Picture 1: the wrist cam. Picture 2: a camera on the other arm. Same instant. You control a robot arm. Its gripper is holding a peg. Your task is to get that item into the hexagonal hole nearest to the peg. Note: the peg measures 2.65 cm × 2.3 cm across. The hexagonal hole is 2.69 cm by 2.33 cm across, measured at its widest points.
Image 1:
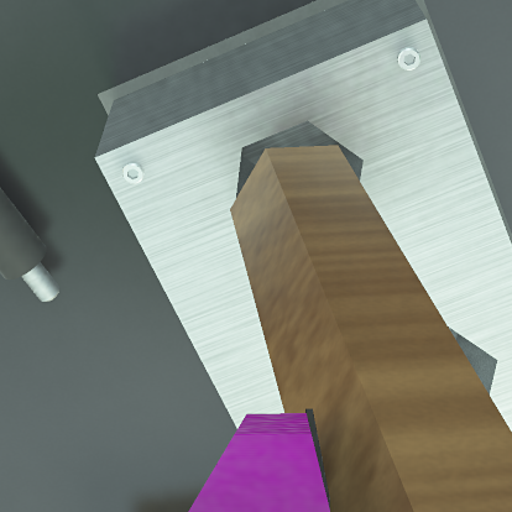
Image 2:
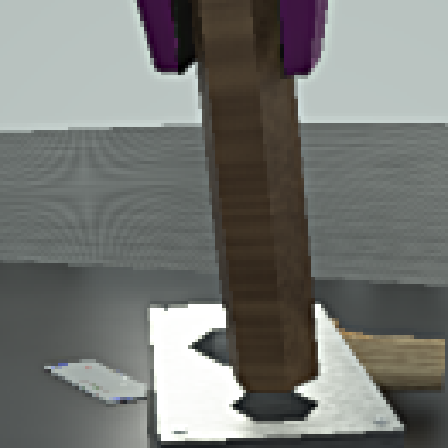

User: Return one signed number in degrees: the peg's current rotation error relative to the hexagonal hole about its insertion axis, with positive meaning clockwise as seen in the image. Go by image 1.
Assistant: 23
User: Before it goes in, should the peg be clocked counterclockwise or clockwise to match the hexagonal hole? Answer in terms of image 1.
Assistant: counterclockwise
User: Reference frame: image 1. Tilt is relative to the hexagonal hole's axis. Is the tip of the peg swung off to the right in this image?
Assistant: No.
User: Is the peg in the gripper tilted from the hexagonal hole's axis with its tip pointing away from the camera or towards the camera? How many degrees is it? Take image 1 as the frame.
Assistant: away, 2°
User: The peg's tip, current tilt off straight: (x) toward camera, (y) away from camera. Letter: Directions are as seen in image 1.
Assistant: y
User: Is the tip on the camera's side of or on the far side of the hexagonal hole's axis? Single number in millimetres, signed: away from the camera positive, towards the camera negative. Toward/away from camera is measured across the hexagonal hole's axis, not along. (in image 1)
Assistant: 0.0
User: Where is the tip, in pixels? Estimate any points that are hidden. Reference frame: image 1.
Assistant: (300, 203)
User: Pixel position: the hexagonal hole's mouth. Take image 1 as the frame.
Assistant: (298, 186)
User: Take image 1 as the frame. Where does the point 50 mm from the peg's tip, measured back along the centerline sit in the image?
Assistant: (353, 325)
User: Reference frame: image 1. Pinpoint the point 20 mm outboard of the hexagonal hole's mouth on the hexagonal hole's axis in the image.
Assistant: (303, 230)
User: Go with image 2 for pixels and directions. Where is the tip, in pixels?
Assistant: (275, 378)
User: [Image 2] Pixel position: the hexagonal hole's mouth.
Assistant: (274, 405)
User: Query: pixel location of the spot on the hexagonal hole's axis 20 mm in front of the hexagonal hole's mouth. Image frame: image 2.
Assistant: (276, 340)
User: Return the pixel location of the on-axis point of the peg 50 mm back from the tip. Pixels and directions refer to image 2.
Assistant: (258, 207)
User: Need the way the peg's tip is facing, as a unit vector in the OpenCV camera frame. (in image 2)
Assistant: [0.09, 0.94, 0.32]
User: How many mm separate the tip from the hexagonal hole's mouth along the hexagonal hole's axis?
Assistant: 8.4 mm
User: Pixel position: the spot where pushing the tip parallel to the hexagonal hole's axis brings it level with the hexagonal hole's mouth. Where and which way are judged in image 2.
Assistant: (274, 405)
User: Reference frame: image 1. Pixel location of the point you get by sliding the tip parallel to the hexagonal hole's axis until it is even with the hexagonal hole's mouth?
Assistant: (298, 186)
